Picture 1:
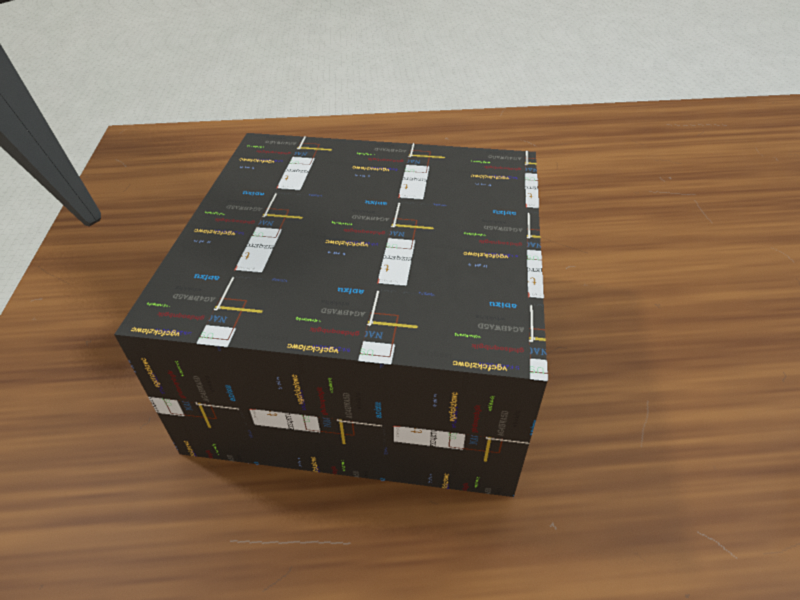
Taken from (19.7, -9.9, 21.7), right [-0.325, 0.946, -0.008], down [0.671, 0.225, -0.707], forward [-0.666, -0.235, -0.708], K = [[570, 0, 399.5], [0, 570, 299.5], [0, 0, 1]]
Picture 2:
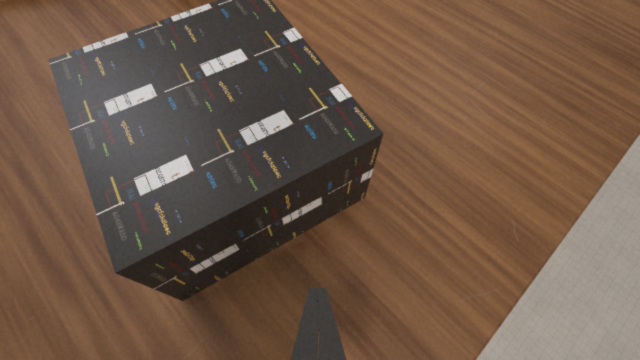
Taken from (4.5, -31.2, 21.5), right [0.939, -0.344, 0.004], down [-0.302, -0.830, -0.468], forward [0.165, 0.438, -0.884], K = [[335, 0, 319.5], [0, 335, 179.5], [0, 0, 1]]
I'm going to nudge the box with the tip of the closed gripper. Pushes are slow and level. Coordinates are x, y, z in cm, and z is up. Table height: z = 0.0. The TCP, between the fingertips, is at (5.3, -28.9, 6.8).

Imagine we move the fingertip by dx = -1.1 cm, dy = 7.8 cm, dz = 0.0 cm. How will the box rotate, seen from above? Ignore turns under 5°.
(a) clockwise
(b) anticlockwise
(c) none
c
